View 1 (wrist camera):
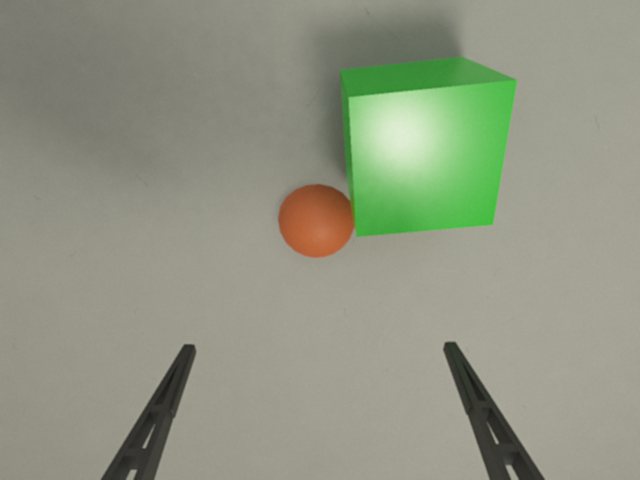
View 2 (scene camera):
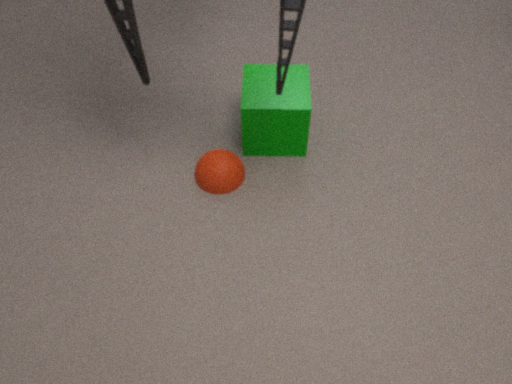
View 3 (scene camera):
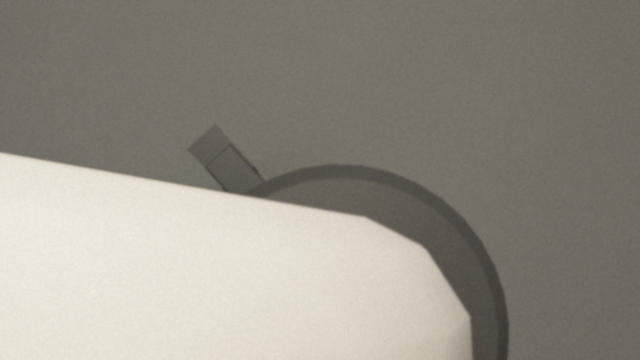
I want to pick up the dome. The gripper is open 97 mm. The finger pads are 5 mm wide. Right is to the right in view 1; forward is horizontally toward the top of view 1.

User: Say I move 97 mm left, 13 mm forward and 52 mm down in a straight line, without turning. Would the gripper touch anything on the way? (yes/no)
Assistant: no
